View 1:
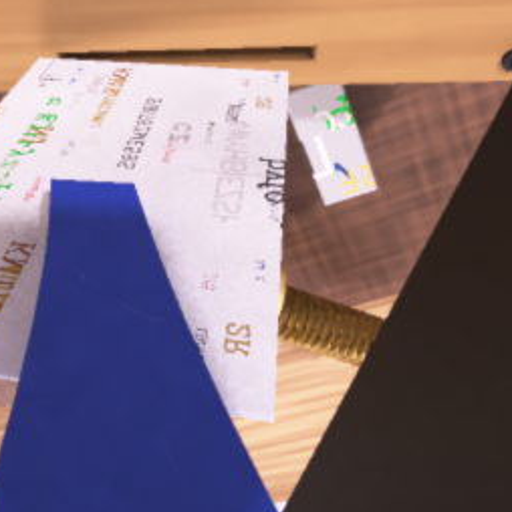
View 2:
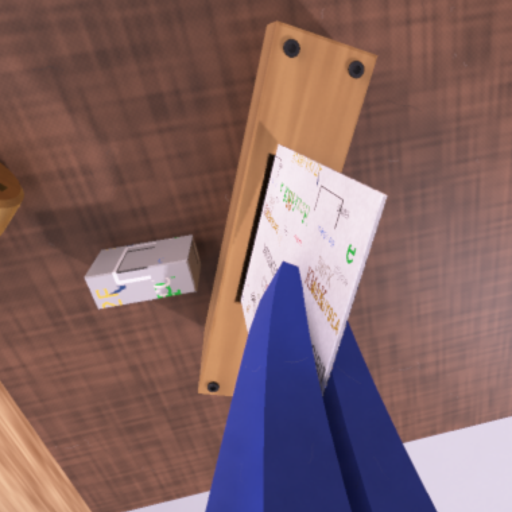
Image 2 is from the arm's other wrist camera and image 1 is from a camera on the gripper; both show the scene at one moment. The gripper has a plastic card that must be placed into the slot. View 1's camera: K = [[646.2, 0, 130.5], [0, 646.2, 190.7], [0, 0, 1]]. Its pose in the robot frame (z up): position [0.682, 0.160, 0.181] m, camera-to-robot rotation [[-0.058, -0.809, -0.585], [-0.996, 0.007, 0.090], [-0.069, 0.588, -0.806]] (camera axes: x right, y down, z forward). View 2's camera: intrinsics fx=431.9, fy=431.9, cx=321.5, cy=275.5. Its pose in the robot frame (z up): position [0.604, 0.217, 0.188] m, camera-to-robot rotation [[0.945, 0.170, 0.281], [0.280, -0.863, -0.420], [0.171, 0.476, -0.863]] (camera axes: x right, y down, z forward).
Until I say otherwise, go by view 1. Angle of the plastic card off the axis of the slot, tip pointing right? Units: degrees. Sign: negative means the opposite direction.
8
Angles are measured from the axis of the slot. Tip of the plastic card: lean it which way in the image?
Left
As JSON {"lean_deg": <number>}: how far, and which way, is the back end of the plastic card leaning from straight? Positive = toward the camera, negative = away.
{"lean_deg": 2}
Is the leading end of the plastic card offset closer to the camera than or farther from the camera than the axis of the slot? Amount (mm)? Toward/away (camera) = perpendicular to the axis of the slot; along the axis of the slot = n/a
0.0 mm
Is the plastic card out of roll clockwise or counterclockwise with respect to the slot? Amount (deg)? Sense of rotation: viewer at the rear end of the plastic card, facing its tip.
clockwise, 1°
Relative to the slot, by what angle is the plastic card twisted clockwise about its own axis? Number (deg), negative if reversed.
1
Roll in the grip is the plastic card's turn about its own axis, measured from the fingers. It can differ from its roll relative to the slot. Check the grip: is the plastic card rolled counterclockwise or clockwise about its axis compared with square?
counterclockwise
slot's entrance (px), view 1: (184, 57)
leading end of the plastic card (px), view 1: (159, 66)
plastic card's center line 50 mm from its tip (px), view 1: (100, 194)
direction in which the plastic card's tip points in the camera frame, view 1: [0.21, -0.54, 0.81]
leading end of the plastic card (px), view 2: (260, 226)
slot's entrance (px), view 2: (255, 234)
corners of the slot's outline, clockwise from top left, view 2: (269, 153), (279, 156), (243, 303), (234, 302)
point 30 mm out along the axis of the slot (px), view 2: (259, 275)
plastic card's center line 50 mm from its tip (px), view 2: (287, 281)
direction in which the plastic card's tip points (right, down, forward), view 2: [-0.25, -0.35, 0.90]
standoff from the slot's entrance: 4.9 mm
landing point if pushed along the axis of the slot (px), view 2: (259, 221)
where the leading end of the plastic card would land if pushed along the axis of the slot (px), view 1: (160, 56)
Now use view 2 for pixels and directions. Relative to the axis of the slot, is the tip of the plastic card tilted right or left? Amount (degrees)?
left, 5°
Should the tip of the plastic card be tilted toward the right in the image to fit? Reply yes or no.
yes
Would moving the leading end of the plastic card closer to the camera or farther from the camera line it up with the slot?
farther
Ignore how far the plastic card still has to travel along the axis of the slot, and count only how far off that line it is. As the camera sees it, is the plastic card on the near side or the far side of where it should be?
the near side
